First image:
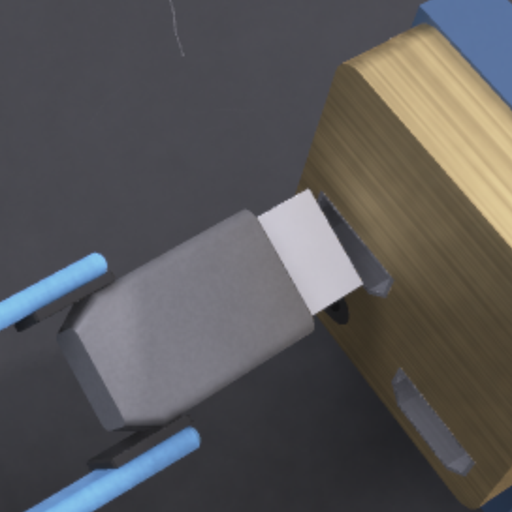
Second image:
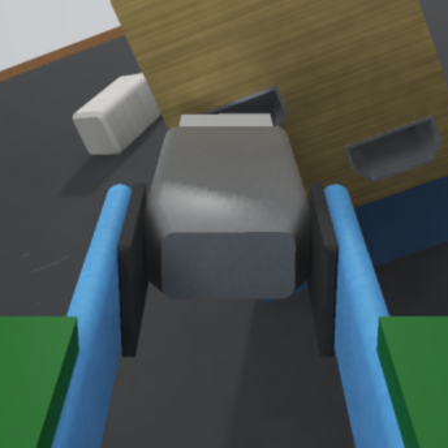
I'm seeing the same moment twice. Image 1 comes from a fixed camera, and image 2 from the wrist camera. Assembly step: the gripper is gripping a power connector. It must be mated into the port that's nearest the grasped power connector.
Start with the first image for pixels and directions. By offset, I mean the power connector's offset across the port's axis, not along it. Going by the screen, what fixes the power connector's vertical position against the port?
Bring it lower

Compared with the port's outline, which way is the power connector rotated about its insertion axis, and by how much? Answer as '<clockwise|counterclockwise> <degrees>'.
clockwise 22

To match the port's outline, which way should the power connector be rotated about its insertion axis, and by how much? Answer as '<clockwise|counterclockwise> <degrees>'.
counterclockwise 22

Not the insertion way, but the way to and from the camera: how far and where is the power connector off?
0.9 mm too far from the camera

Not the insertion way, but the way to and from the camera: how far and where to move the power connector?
0.9 mm closer to the camera

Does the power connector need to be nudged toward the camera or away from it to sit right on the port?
Toward it

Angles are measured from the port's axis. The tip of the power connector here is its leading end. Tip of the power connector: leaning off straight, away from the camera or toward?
Away

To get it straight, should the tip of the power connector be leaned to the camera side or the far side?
Lean it 8° to the camera side.

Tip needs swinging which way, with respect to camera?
Toward the camera.
